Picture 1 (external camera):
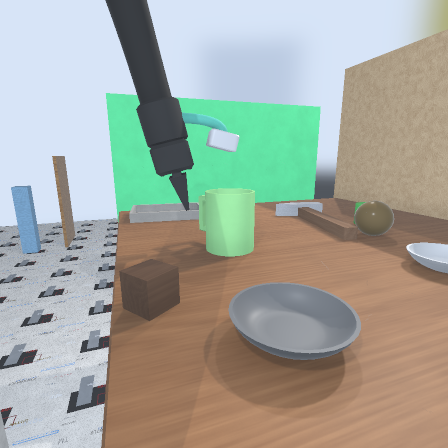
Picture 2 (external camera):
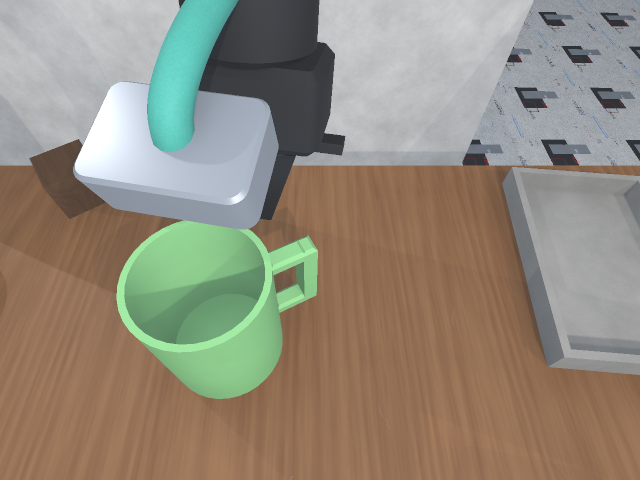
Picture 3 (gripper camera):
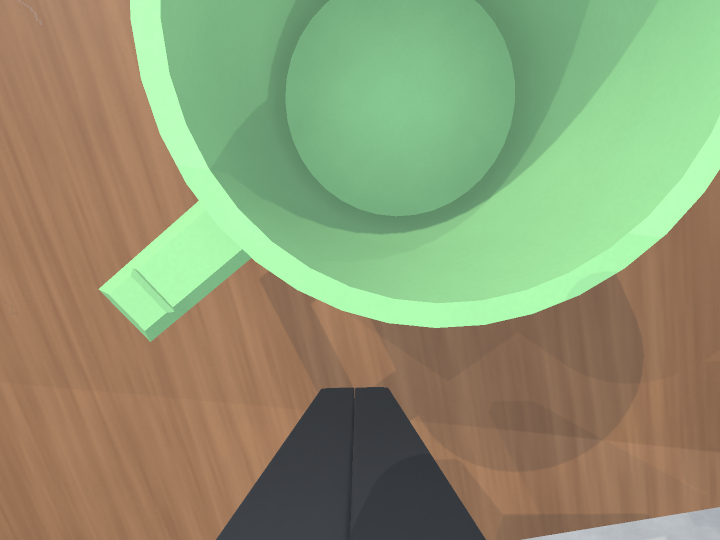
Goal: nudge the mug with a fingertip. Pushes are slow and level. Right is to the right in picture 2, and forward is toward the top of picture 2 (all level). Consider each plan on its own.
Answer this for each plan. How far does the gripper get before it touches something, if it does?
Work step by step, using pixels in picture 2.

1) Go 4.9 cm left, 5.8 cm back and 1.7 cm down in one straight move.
Path of the gripper's tip: (261, 216) to (173, 311)
Height above the table: 6.1 cm to 4.3 cm
After 3.0 cm, a finger hits the mug at (222, 251).
Answer: About 3.0 cm

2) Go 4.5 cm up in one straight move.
Path of the gripper's tip: (261, 216) to (253, 166)
Height above the table: 6.1 cm to 10.6 cm
Nothing is in the way.
Answer: All the way
